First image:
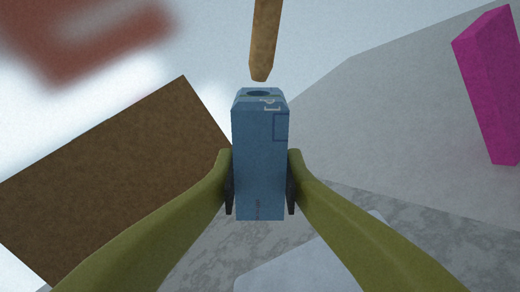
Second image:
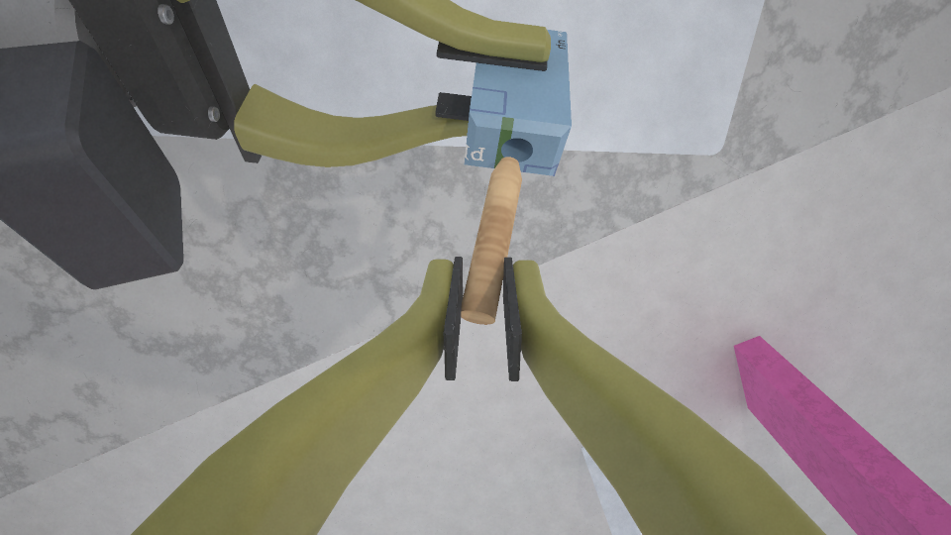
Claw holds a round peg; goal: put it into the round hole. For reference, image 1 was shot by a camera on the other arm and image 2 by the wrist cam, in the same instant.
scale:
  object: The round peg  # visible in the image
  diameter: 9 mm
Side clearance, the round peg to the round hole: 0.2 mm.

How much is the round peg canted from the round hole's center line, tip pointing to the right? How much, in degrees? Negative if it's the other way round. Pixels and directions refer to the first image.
-8

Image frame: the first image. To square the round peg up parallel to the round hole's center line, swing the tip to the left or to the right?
right

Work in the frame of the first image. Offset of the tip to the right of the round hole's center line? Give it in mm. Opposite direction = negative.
0.2

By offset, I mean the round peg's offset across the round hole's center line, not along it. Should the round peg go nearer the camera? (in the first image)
No

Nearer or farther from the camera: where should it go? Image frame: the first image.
farther

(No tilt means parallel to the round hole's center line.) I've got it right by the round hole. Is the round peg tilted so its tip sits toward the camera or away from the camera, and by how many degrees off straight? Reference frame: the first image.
Tip away from the camera, 6°
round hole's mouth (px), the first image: [258, 93]
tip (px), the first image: [258, 79]
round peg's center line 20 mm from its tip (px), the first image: [266, 20]
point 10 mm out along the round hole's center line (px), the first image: [258, 66]
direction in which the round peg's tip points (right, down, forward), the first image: [-0.13, 0.85, 0.51]
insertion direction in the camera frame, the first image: [0.00, 0.91, 0.42]
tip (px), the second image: [509, 163]
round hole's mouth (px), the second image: [517, 150]
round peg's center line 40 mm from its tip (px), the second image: [483, 287]
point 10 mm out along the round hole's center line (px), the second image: [516, 174]
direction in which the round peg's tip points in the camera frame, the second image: [0.20, -0.88, 0.43]
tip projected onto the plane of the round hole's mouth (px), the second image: [510, 150]
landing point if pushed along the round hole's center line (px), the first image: [258, 94]
